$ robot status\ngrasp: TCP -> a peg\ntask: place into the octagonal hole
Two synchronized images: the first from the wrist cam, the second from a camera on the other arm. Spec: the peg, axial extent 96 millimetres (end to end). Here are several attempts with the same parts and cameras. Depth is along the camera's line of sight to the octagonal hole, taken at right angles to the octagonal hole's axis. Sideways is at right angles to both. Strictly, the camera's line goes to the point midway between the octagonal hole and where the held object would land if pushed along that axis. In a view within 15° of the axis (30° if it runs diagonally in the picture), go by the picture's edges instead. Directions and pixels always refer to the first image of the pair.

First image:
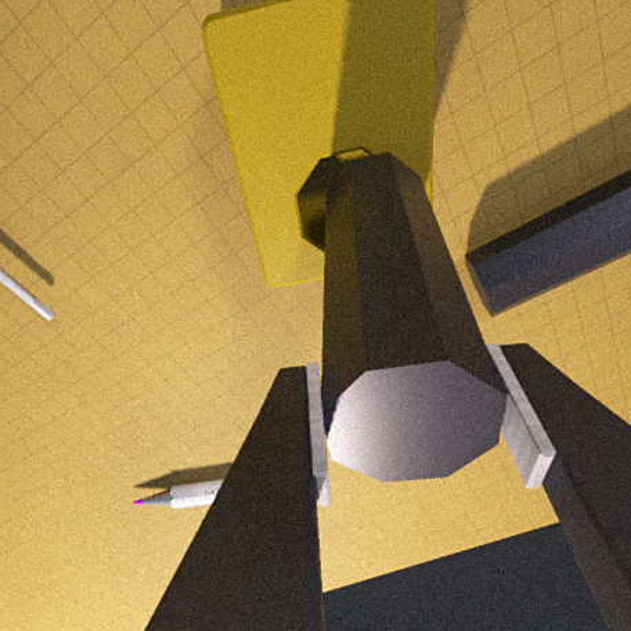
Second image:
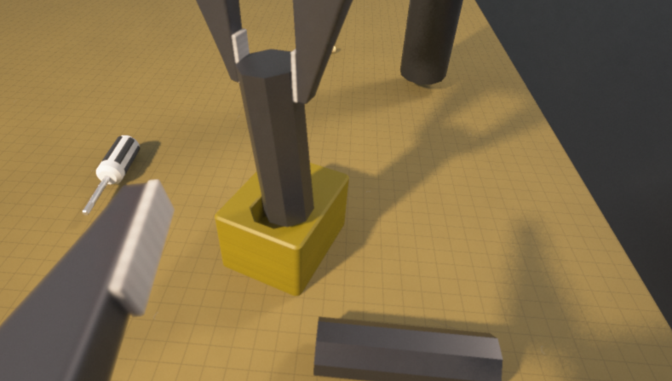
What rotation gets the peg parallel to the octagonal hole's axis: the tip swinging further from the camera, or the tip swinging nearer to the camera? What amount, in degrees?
Further, 2°
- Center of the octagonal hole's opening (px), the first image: [347, 207]

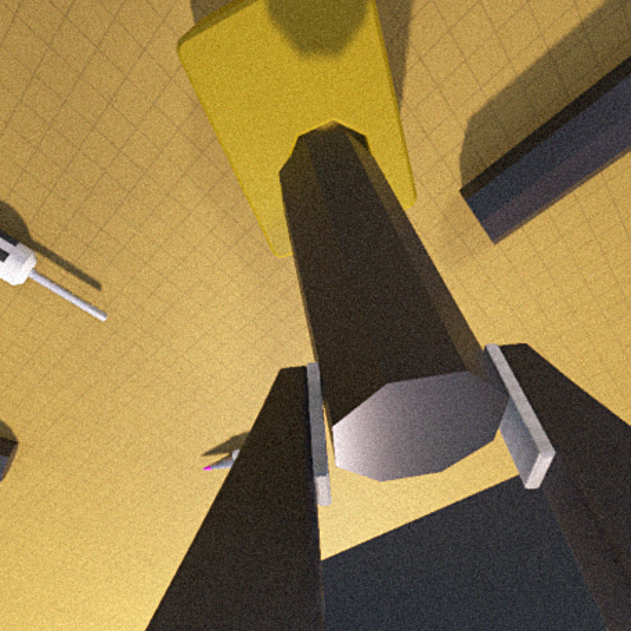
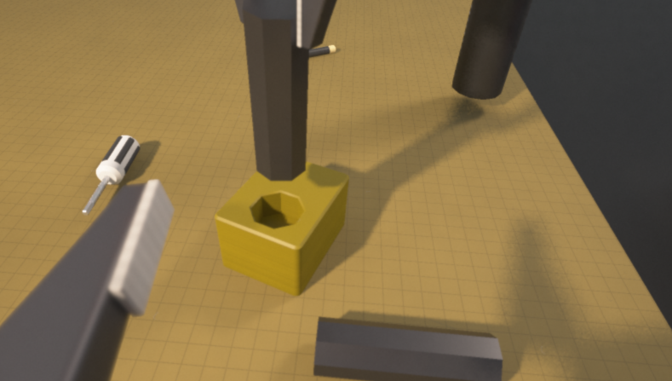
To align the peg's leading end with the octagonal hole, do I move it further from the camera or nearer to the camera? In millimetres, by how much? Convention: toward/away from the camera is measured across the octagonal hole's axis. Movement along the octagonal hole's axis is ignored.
Further, 8 mm
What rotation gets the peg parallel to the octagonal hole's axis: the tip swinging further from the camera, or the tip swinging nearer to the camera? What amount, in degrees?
Further, 5°
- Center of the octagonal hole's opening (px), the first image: [330, 173]

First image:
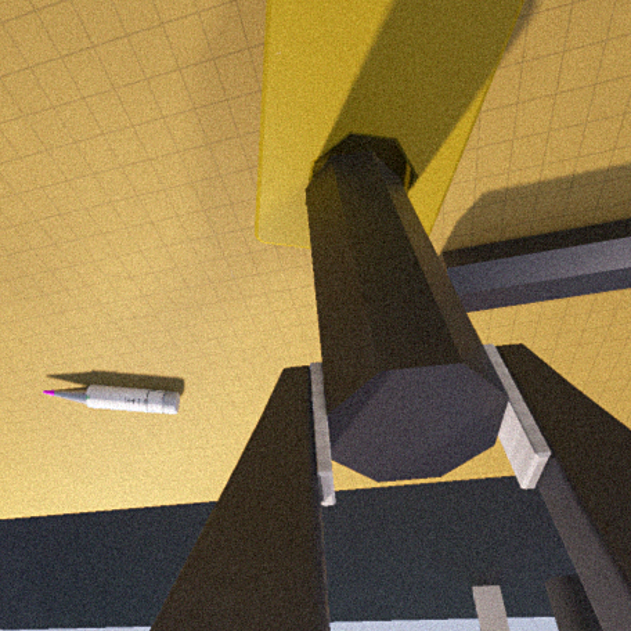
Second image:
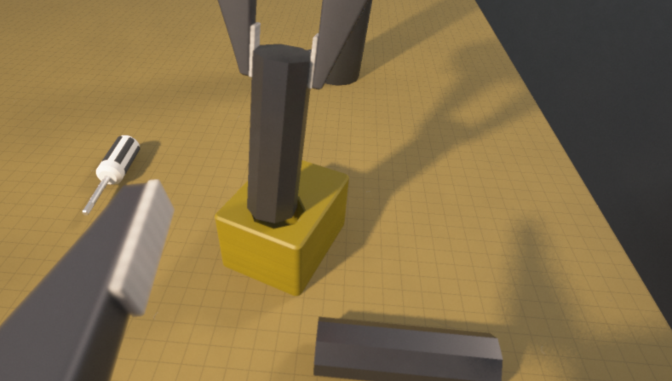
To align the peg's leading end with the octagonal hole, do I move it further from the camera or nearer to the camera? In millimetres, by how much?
Nearer, 2 mm
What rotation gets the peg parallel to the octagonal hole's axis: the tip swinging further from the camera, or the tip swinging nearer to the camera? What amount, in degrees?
Nearer, 7°
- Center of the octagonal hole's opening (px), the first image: [360, 190]

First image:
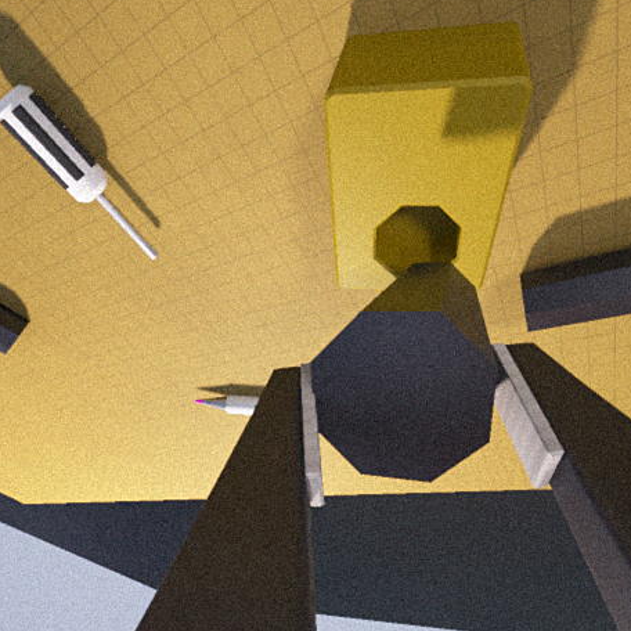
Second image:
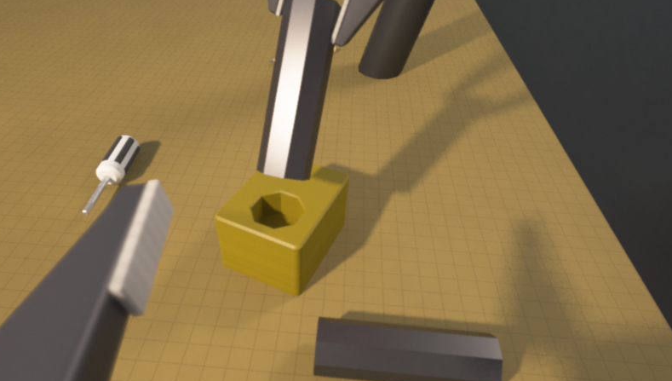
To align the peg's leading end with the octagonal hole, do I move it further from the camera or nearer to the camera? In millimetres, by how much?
Nearer, 3 mm
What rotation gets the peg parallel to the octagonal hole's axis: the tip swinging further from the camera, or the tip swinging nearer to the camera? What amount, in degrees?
Nearer, 33°
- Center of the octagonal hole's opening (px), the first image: [416, 244]

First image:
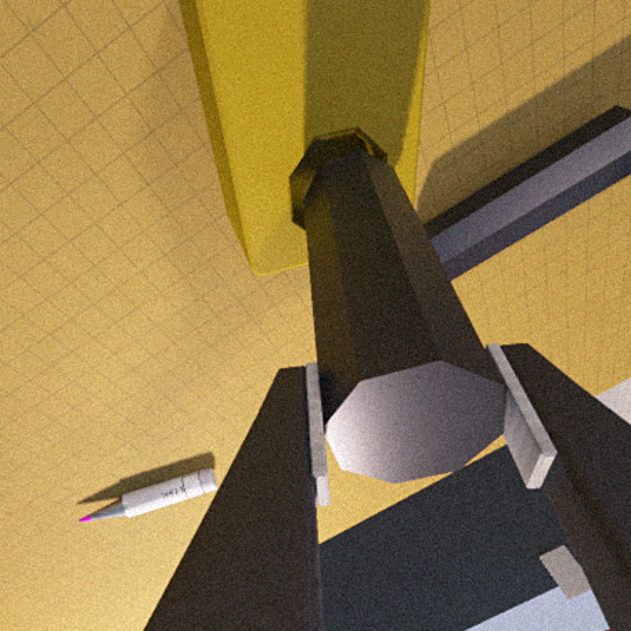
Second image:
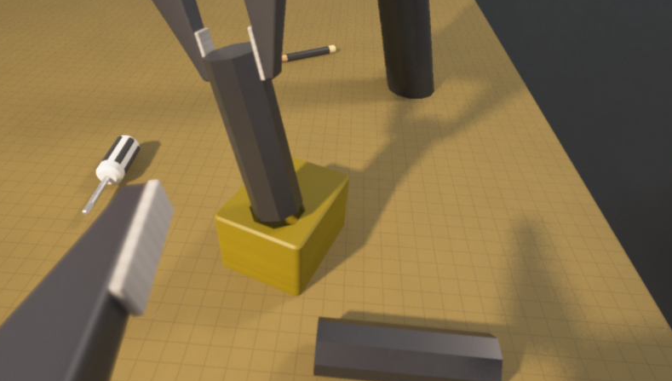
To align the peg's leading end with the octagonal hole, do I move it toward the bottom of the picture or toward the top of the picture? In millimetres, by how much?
Up, 3 mm
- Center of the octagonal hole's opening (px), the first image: [338, 188]
